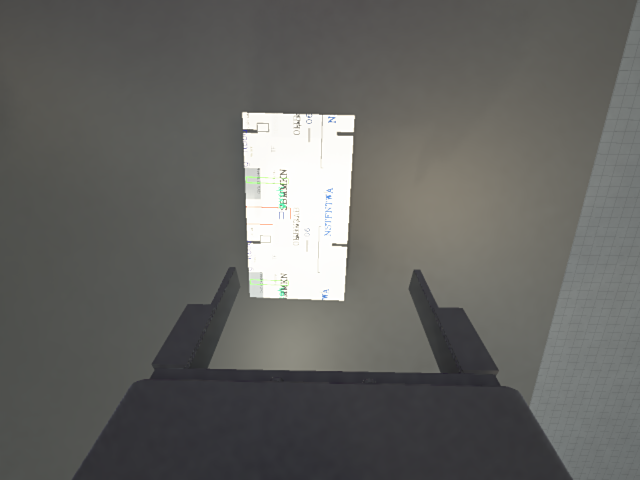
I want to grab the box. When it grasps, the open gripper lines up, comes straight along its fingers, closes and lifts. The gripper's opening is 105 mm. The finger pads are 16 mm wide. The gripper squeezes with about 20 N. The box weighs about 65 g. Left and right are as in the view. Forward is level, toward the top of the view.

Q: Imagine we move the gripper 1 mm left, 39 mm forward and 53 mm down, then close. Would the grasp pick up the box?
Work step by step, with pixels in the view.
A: Open fingertips: [256, 204] and [390, 205]
Their height above the table: 13 mm
Way in: a finger hits the box at [248, 222].
Answer: No.
